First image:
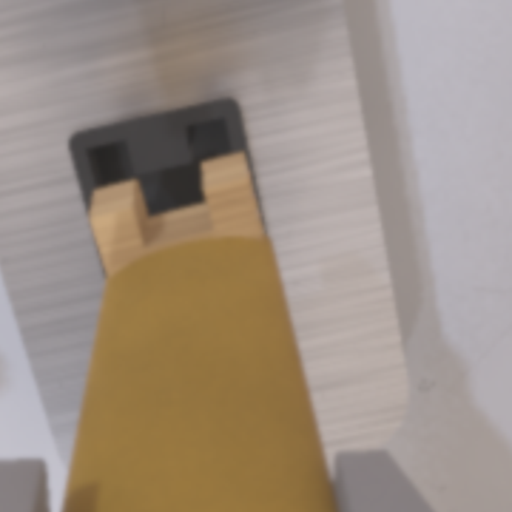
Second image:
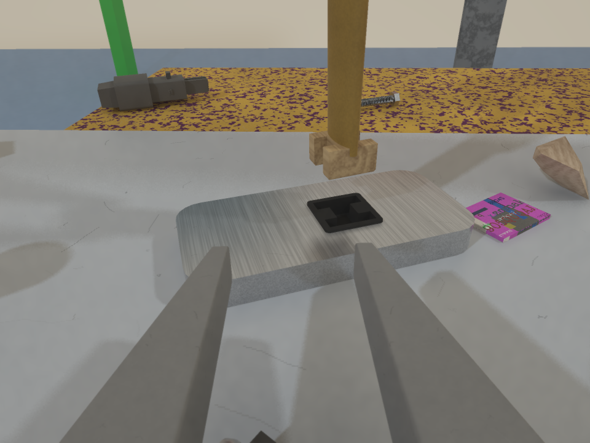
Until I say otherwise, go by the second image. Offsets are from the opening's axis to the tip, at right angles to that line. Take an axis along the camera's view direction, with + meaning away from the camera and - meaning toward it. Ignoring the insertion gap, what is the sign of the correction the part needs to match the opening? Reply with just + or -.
-
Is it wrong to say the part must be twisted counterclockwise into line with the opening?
Yes
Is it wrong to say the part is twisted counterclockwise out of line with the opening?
No
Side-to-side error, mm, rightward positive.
-2 mm
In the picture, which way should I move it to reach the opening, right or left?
right
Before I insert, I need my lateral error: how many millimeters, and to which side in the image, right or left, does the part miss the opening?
2 mm, left
